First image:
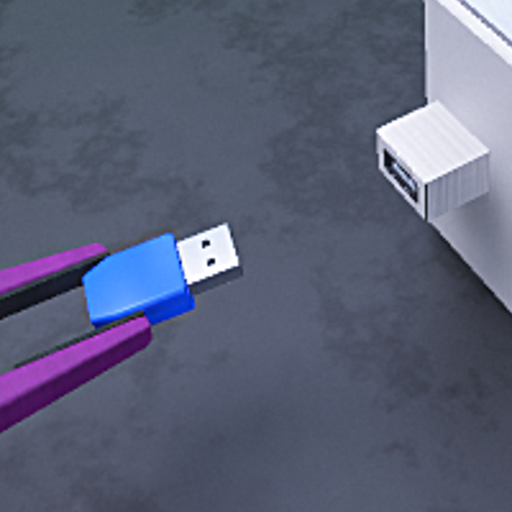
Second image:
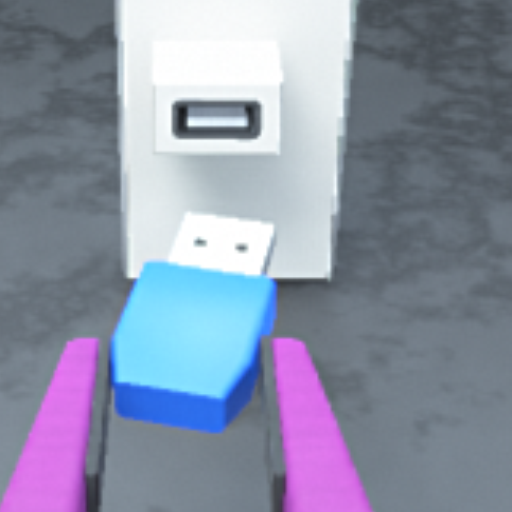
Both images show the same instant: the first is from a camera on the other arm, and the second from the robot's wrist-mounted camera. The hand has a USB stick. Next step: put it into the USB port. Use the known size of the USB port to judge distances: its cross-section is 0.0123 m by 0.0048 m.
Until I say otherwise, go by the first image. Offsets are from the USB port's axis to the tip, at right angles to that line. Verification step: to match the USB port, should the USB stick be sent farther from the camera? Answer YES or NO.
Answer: YES
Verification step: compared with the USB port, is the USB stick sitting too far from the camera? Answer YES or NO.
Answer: NO
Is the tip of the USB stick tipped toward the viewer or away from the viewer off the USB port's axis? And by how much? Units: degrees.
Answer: 16 deg toward
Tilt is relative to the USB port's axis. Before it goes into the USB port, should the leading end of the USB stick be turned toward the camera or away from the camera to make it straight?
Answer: away
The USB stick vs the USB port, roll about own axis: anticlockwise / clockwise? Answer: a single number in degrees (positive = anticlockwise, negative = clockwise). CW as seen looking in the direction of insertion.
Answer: 0
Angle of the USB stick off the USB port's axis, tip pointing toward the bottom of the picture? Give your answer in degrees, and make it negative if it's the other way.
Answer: +5
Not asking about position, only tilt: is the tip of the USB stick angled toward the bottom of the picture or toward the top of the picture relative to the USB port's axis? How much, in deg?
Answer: 5 deg down
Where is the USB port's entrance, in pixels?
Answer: [400, 175]
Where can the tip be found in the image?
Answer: [236, 249]
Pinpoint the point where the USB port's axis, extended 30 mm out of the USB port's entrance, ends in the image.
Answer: [287, 231]
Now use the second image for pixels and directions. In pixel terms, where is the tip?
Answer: [230, 231]
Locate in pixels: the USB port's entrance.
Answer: [216, 119]
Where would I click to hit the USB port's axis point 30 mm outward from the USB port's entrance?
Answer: [220, 208]
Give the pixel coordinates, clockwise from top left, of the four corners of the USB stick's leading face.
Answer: [186, 212], [275, 224], [274, 250], [186, 238]
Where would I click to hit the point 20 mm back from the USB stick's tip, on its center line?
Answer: [195, 332]
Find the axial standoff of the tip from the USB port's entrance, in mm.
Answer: 43.0
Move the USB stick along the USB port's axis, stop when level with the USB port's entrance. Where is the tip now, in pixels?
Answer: [223, 99]
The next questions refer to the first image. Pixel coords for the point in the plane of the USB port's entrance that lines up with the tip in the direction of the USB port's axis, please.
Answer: [402, 167]
